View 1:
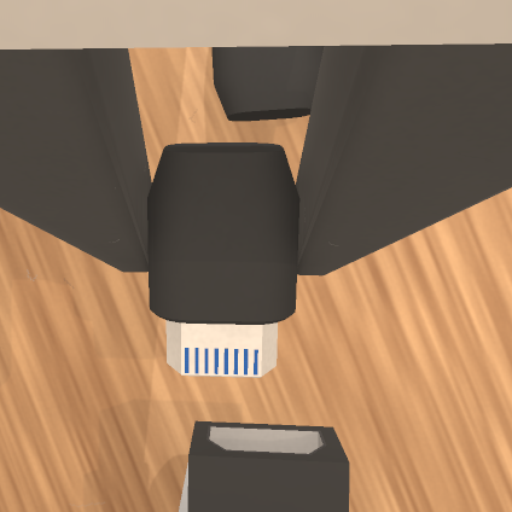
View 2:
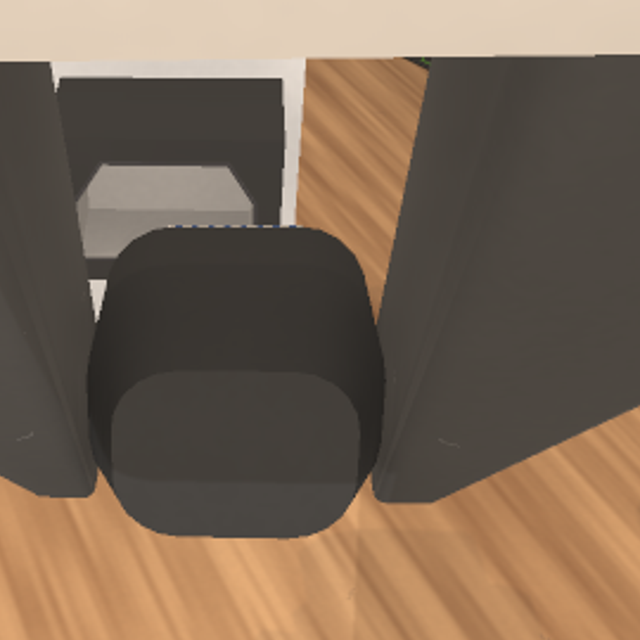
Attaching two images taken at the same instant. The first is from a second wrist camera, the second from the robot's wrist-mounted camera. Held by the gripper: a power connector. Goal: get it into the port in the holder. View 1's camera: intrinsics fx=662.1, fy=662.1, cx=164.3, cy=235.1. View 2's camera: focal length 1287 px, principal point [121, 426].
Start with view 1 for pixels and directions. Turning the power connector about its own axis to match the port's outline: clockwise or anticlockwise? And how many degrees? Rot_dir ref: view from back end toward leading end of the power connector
clockwise, 1 degree
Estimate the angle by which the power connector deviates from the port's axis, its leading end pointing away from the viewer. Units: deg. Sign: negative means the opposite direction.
12
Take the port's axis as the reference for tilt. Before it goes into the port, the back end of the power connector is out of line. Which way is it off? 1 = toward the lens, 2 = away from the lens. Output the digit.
1
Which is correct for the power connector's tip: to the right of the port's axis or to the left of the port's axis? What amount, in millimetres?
left, 6 mm
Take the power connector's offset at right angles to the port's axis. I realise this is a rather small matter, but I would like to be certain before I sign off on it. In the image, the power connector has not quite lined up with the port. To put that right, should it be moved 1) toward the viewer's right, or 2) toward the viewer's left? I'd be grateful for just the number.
1
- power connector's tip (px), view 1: [221, 363]
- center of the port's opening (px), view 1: [265, 440]
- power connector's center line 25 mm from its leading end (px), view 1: [222, 178]
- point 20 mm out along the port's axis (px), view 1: [267, 292]
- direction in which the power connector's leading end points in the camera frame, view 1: [0.01, 0.97, 0.24]
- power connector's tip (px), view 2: [235, 276]
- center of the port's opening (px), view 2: [164, 213]
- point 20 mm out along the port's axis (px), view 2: [151, 353]
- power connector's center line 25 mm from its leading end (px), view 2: [234, 426]
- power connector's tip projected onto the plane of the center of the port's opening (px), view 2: [235, 208]
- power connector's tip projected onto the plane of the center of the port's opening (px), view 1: [220, 439]
